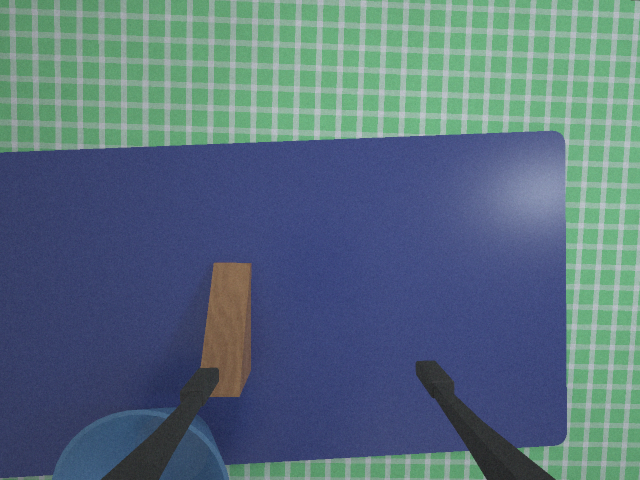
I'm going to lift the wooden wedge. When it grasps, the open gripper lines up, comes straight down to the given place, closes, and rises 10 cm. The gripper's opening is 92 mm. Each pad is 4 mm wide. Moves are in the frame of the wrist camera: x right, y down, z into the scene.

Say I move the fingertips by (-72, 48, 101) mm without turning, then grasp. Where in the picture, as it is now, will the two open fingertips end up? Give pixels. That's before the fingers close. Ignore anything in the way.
(173, 376) and (287, 372)

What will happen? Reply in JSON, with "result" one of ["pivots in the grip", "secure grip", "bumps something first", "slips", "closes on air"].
{"result": "secure grip"}
